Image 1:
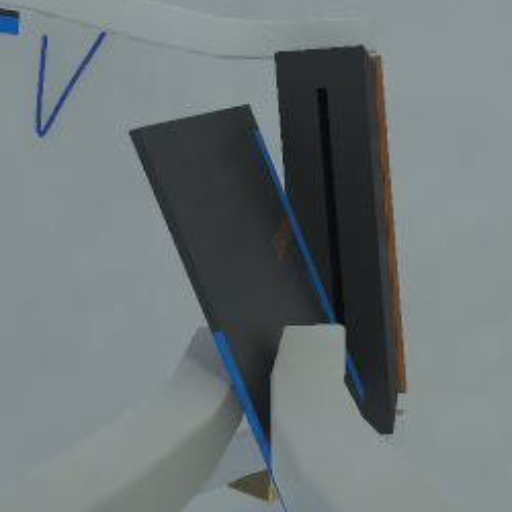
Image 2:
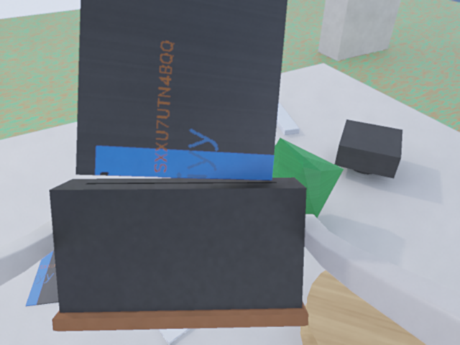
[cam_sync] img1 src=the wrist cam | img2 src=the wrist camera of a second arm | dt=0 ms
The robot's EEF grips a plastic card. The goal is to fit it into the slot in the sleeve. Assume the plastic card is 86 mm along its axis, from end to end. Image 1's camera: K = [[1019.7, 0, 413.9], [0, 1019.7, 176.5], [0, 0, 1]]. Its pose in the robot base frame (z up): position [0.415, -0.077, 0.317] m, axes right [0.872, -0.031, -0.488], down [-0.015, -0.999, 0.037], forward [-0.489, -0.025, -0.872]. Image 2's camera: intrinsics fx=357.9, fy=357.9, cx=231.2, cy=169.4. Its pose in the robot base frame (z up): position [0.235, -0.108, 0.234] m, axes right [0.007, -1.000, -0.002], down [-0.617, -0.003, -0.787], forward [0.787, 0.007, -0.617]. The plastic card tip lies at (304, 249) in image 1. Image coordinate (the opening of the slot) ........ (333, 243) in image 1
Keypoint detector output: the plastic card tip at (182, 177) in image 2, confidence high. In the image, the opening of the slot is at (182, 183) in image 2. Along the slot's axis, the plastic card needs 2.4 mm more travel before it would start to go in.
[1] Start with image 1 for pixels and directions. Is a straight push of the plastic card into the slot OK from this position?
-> Not yet. Tilt the plastic card's rear end 3° left and 4° up in the image, pivoting on its tip. Roll it 17° clockwise, as seen from its rear end. Move the plastic card 4.9 mm right and 0.9 mm up in the image. Then push it straight in.

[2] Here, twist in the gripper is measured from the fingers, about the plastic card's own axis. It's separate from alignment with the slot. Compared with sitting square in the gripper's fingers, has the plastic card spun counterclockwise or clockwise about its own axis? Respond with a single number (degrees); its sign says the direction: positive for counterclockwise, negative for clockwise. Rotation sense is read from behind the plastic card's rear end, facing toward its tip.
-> 21
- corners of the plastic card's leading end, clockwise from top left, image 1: (247, 113), (252, 111), (360, 382), (355, 384)
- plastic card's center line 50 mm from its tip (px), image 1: (281, 316)
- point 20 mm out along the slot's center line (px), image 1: (322, 255)
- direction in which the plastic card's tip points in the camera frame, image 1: [-0.05, -0.10, 0.99]
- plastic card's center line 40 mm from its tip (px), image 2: (191, 27)
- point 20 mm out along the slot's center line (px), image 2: (180, 113)
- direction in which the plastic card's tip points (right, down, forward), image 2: [-0.07, 0.99, 0.11]
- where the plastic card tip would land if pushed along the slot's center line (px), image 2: (182, 186)
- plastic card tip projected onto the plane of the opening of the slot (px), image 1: (306, 248)
